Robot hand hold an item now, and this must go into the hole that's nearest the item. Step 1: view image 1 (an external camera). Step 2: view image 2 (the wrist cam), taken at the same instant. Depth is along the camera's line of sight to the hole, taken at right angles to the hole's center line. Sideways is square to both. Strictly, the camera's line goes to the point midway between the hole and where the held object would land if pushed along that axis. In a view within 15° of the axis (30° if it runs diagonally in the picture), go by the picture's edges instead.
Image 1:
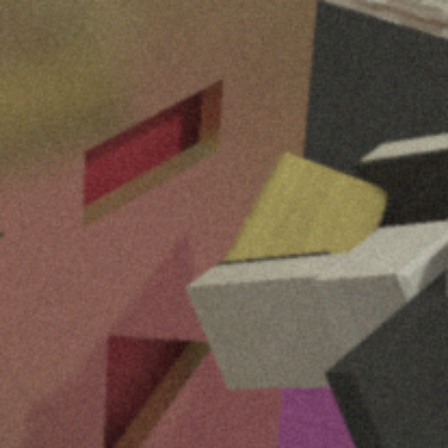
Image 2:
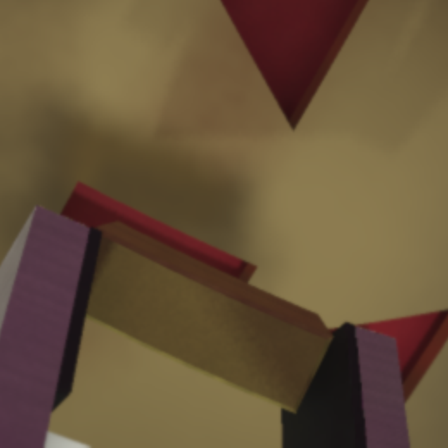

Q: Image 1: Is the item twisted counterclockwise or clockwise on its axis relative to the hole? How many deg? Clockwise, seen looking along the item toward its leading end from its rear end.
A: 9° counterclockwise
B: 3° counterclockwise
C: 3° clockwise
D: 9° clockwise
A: B
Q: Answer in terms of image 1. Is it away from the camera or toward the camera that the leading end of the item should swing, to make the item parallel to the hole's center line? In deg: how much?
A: Away, 23°
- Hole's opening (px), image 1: [155, 151]
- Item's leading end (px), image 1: [245, 231]
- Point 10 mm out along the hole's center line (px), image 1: [194, 169]
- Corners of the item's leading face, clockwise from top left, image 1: [280, 155], [267, 200], [208, 313], [221, 265]
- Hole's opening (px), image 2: [150, 261]
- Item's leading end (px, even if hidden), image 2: [201, 302]
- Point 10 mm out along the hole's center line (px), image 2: [157, 282]
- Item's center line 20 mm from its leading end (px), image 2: [195, 321]
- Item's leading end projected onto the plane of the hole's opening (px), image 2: [178, 245]
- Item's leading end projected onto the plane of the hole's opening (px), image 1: [143, 181]
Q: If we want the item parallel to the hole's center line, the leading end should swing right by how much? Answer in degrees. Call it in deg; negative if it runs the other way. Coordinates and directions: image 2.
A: -7
